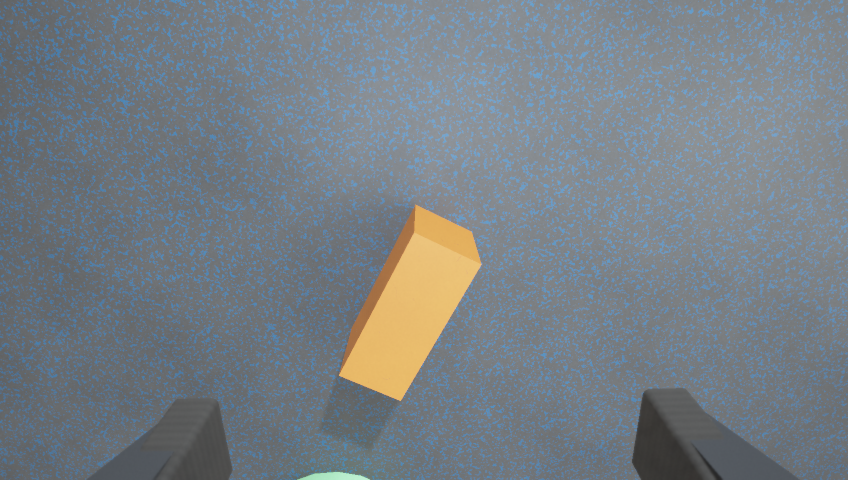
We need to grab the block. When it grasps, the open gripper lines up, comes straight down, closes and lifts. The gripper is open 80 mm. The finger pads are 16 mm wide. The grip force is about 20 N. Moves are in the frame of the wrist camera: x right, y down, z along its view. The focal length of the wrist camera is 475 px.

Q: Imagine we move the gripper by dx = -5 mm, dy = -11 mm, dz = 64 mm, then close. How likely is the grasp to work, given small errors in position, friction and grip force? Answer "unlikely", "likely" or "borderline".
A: borderline

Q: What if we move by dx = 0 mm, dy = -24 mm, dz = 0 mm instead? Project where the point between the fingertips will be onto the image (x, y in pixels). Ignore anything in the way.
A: (433, 306)

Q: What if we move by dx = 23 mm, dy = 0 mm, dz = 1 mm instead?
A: (549, 429)
